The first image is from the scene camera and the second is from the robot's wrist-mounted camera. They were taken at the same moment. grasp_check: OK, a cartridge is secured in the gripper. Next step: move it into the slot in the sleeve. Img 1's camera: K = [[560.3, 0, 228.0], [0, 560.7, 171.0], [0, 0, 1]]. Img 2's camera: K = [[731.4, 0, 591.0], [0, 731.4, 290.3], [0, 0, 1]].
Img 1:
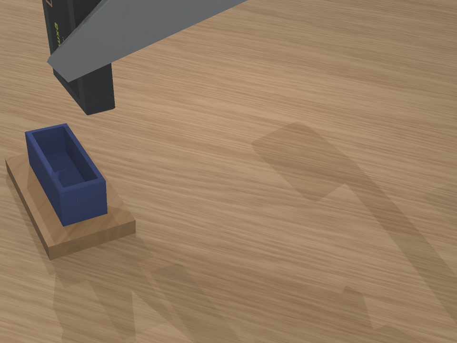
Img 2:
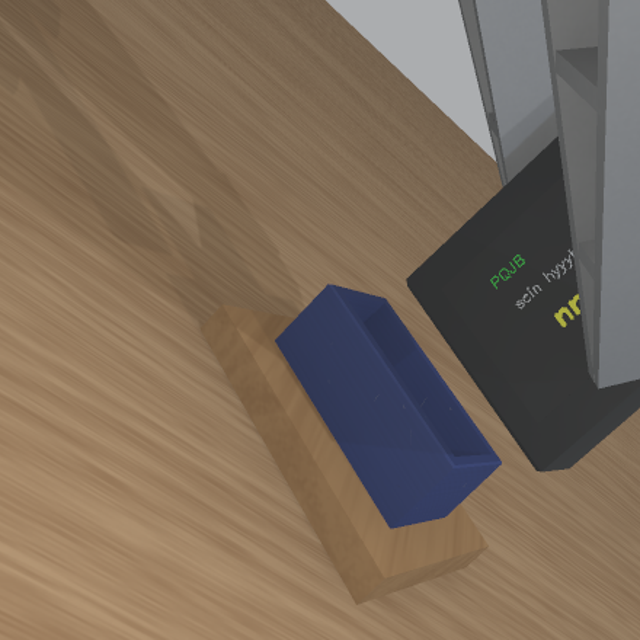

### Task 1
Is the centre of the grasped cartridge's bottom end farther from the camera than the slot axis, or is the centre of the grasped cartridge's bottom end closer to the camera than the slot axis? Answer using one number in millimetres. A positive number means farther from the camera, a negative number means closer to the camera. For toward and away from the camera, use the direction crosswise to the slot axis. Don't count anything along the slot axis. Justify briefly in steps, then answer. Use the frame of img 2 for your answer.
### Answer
Img 2: lower end at [483, 376], slot at [416, 372]
Img 1: lower end at [83, 92], slot at [63, 154]
Let g be the gap along the axis, d the offset away from img 2's camera, and s the offset downward in img 2
s ≈ 9.4 mm
In img 2 it looks 7.4 mm out along the axis: 0.92 g + 0.38 d - 0.01 s = 7.4
In img 1 it looks 11.2 mm across the axis (right is positive): -0.76 d - 0.64 s = 11.2
Solving: g = 17.5 mm, d = -22.7 mm
=> -22.7
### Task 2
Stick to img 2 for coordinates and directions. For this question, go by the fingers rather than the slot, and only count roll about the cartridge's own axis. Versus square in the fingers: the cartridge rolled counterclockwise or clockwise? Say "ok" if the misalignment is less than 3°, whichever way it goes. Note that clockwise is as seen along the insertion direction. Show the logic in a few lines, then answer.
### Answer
Across its lower end, its midline runs from [424, 292] to [549, 469]
Square in the fingers, that would run from [458, 312] to [514, 457]
So it's rolled about 30° counterclockwise
=> counterclockwise
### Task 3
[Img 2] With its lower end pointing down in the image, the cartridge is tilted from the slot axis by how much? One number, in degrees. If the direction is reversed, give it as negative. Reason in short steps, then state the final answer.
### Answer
Lower end at [483, 376]
20 mm back along its center line: [567, 300]
If it were straight, that would be at [563, 297]
The difference has a component of 4.6 px down in the image
At about 5.85 px/mm, that's 4.6 / 5.85 = 0.8 mm
Its rear end leans asin(0.8 / 20) = 2° that way, so its lower end points up in the image
=> -2
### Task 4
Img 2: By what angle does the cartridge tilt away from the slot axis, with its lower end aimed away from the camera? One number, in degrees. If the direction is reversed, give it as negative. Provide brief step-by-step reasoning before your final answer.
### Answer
If it were straight, the cartridge would be seen about 71° from end-on
It's seen about 72° from end-on
Its rear end leans 72 - 71 = 1° farther from the camera, so its lower end points closer to the camera
=> -1
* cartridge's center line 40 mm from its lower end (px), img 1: [72, 2]
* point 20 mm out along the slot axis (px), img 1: [58, 113]
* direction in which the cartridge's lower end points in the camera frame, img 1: [-0.04, 0.81, 0.59]
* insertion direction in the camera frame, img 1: [-0.09, 0.81, 0.59]
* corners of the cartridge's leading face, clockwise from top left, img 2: [407, 286], [439, 297], [560, 468], [536, 470]
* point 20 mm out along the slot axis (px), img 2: [482, 306]
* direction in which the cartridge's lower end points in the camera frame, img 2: [-0.74, 0.66, 0.12]
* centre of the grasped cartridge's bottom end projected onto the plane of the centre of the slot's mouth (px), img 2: [415, 441]
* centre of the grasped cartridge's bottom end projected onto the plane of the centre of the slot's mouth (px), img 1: [85, 125]
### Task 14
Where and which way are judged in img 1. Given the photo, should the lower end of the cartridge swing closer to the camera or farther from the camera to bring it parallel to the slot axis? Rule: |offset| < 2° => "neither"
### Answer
neither
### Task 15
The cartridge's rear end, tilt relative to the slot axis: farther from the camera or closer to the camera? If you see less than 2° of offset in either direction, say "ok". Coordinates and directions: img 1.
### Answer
ok
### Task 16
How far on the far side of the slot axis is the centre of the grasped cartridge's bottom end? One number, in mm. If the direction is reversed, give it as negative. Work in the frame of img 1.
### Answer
22.0
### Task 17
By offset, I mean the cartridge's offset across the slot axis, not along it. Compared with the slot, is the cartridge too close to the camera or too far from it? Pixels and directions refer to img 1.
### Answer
Too far
